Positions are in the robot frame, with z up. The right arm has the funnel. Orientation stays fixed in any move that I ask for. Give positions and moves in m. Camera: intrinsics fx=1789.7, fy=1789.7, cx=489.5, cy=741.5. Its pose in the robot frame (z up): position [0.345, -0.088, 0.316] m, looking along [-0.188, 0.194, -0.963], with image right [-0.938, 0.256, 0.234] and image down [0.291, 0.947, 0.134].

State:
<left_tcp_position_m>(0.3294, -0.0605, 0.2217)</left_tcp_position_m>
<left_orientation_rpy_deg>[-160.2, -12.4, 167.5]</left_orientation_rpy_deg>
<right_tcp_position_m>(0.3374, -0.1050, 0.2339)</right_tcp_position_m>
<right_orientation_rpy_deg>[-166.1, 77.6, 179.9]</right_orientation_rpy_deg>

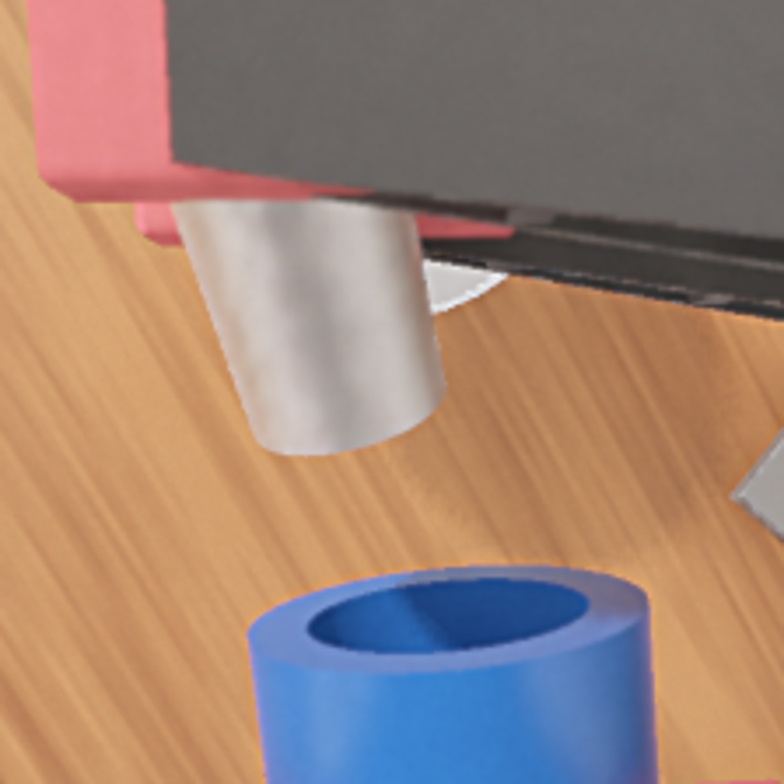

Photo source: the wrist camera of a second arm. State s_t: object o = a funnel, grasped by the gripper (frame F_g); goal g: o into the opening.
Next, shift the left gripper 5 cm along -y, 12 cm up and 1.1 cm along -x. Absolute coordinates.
(0.3184, -0.1105, 0.3417)
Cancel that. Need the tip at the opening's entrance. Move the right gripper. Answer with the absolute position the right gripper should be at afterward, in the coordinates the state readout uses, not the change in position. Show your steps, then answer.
Now at (0.3374, -0.1050, 0.2339)
Move by (-0.0030, 0.0115, -0.0052)
x: 0.3374 - 0.0030 = 0.3344
y: -0.1050 + 0.0115 = -0.0935
z: 0.2339 - 0.0052 = 0.2287
Answer: (0.3344, -0.0935, 0.2287)
